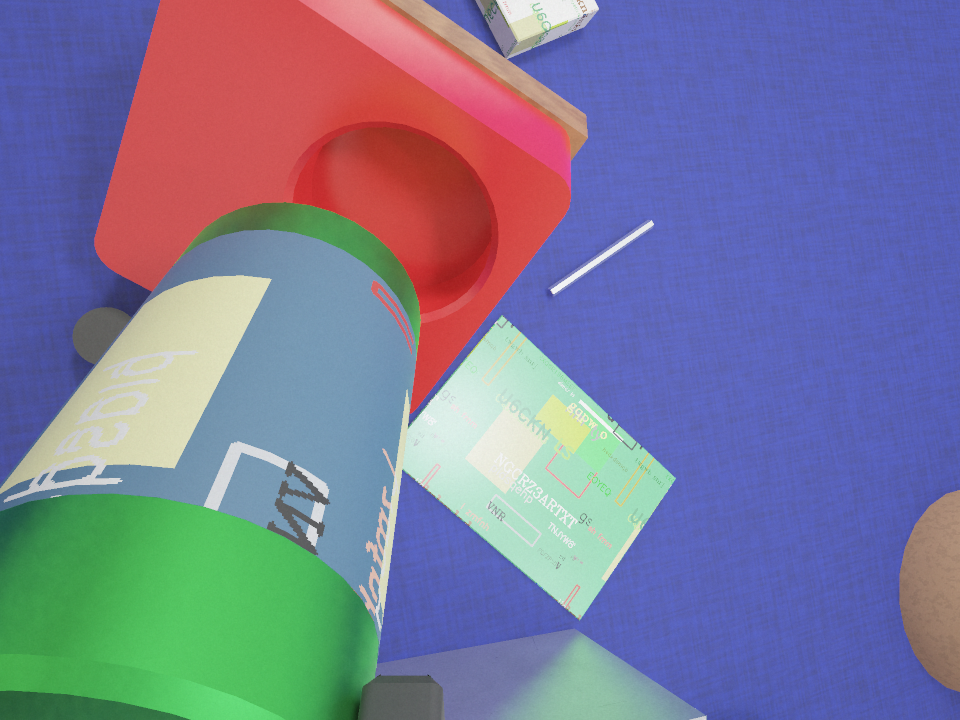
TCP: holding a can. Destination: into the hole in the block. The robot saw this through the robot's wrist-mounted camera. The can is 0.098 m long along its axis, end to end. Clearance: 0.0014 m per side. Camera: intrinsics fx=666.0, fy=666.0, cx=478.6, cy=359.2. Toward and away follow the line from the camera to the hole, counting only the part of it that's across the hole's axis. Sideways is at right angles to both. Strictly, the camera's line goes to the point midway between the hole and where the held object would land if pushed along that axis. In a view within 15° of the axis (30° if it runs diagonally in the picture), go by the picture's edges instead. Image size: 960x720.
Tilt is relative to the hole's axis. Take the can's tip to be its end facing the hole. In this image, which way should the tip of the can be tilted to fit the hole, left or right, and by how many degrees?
Right, 5 degrees
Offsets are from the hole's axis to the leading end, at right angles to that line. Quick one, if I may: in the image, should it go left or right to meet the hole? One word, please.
right
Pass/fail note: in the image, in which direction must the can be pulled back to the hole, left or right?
Right
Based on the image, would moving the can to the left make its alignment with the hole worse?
Yes
